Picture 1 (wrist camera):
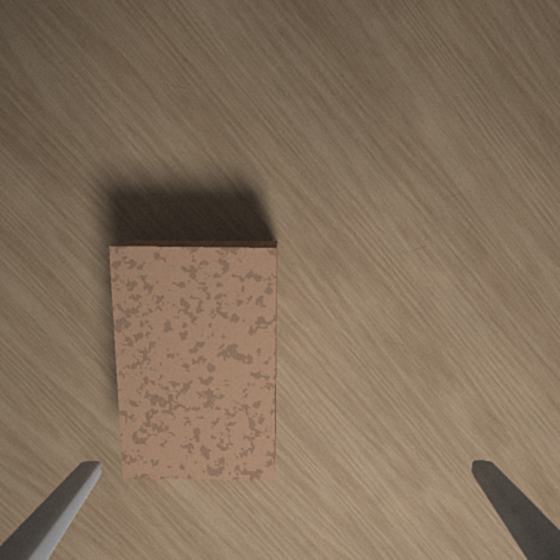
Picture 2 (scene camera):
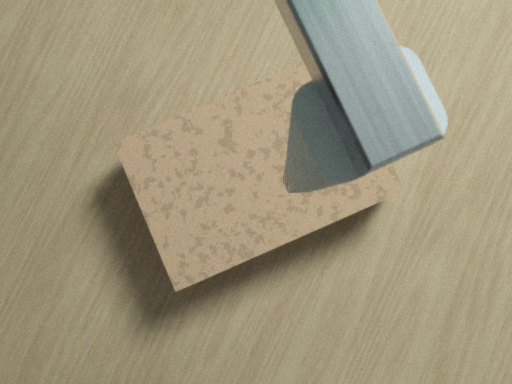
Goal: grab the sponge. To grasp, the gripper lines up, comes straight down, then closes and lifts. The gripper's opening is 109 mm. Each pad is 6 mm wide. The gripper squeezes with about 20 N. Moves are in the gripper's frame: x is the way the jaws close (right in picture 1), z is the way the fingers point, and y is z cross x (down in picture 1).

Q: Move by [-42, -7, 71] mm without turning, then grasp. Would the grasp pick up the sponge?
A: Yes.

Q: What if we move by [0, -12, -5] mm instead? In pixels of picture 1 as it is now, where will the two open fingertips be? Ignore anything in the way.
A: [90, 440] and [481, 439]

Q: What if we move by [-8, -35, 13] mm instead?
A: [85, 340] and [436, 338]
